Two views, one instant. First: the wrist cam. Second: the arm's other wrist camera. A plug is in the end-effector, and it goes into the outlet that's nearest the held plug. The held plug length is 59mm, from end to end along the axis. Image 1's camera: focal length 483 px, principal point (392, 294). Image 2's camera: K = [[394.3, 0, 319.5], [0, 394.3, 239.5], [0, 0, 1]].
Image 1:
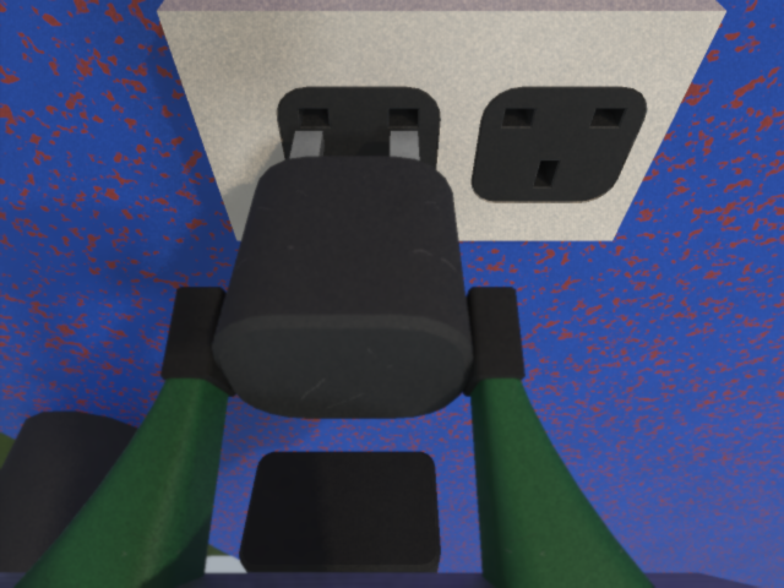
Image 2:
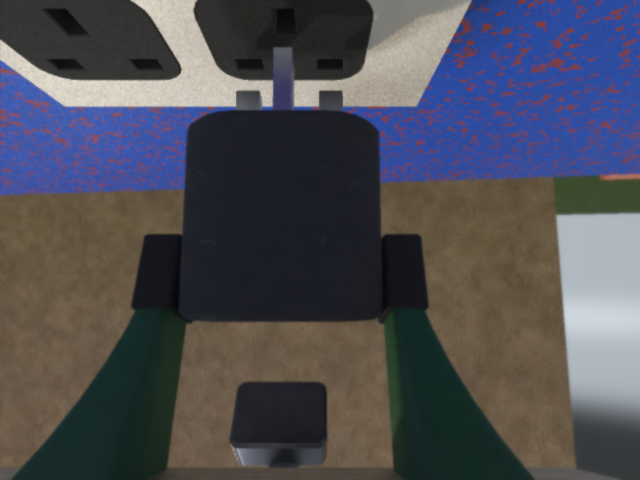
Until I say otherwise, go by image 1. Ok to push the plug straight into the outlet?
Yes. It's lined up and straight, so slide it straight in.
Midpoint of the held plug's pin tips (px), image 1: (359, 170)
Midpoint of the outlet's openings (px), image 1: (360, 151)
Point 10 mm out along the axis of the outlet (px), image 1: (358, 175)
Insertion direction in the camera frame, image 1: [0.00, -0.78, 0.63]
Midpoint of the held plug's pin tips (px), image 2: (287, 74)
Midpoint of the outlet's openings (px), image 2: (287, 43)
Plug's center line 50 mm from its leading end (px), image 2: (284, 277)
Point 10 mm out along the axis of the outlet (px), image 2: (287, 80)
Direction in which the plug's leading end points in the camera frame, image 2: [0.00, -0.99, 0.13]
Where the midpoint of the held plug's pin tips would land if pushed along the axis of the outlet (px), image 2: (287, 43)
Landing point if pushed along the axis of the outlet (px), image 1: (360, 151)
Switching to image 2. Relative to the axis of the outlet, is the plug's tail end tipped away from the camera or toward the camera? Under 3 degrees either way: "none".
none
